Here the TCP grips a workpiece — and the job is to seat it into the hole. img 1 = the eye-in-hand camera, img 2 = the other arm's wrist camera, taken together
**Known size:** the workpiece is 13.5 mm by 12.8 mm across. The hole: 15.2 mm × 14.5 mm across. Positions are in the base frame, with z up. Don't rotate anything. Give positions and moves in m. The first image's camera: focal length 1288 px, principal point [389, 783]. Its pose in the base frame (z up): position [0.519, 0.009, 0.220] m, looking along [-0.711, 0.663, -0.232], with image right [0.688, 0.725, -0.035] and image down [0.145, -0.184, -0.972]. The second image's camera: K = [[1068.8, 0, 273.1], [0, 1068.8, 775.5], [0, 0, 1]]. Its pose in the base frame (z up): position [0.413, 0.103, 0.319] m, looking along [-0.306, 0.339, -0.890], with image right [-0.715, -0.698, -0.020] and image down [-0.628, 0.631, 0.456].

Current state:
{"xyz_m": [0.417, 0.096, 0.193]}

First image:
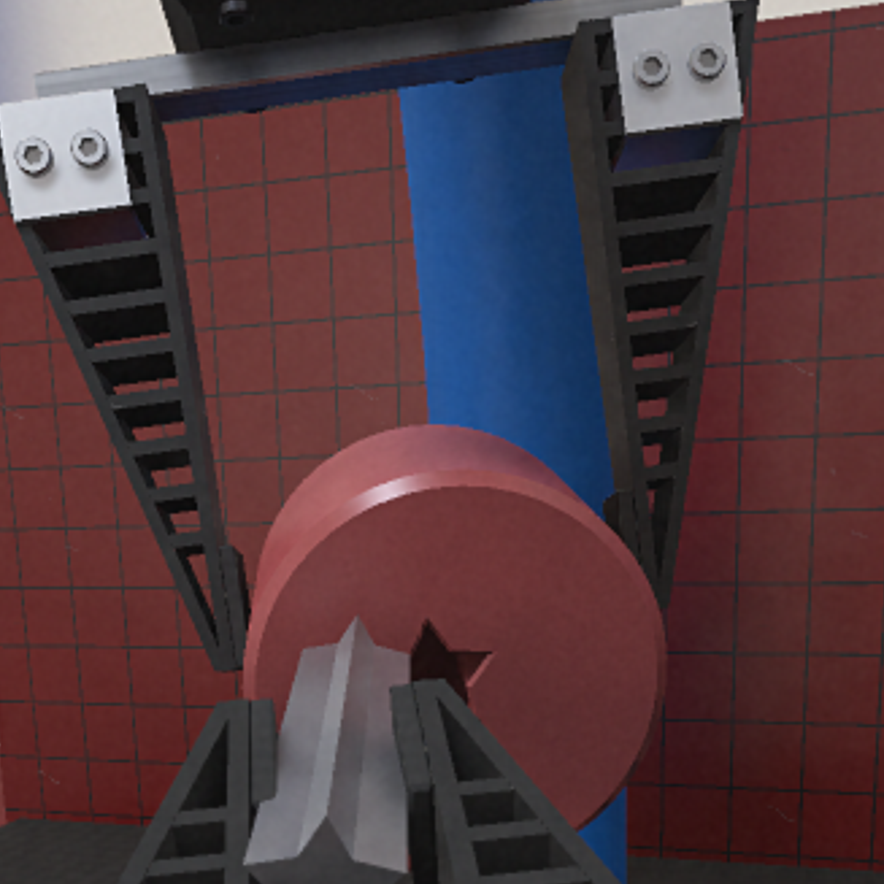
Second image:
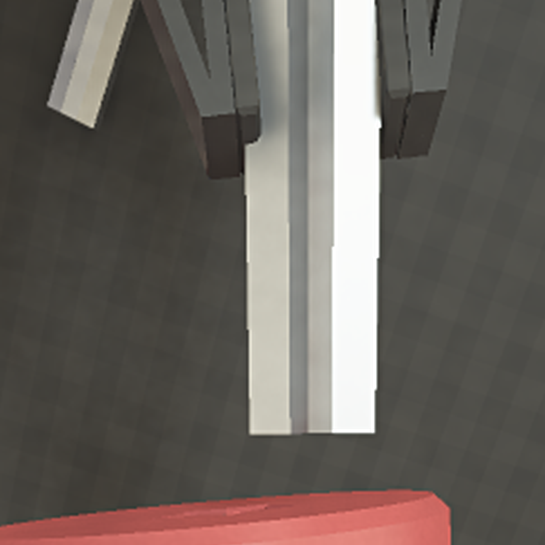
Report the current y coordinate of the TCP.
0.096 m
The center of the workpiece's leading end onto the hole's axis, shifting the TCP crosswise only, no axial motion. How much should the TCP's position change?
[0.006, 0.009, -0.005]
